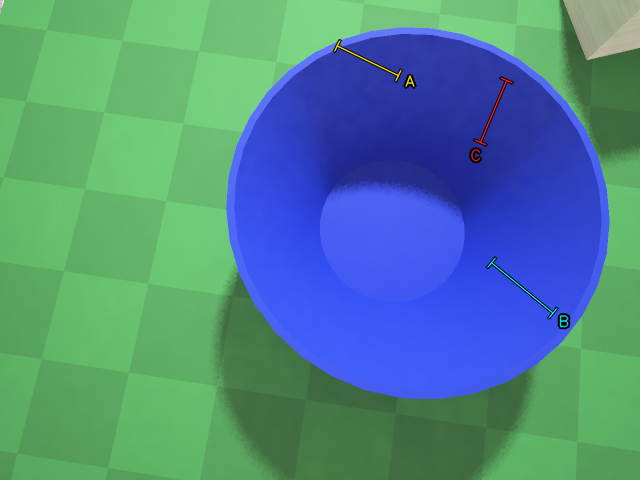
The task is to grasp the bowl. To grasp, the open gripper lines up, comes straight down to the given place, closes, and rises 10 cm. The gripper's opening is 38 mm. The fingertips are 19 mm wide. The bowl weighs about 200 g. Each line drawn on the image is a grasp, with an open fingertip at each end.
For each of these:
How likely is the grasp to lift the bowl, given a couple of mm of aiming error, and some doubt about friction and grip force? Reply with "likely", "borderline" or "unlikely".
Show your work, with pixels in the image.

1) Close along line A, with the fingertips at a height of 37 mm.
Open fingertips: [337, 45] and [398, 75]
Way in: a finger hits the bowl at [434, 32].
Answer: unlikely
